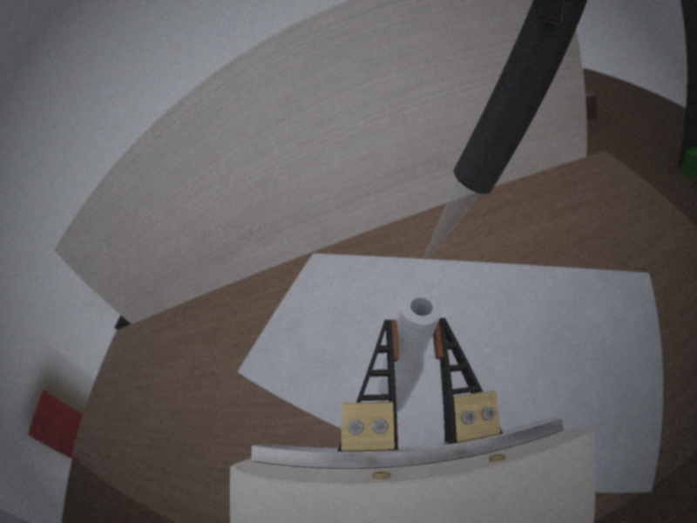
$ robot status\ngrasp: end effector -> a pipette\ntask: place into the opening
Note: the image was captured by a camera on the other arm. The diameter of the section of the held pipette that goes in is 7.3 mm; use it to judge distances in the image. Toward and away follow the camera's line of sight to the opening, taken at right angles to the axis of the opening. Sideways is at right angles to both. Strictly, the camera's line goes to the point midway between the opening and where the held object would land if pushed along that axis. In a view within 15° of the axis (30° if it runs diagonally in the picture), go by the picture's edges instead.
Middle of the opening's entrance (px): (421, 306)
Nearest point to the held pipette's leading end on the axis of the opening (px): (433, 264)
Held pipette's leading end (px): (425, 257)
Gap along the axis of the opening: 20 mm
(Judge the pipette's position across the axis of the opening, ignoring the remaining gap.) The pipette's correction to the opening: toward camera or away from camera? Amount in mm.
Toward camera, 2 mm.
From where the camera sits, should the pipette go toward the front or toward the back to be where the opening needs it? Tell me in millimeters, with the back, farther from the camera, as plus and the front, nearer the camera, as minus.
-2 mm
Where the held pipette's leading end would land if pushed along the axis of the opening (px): (414, 300)
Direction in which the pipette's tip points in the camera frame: [-0.27, 0.68, 0.69]
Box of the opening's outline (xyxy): [410, 297, 432, 316]
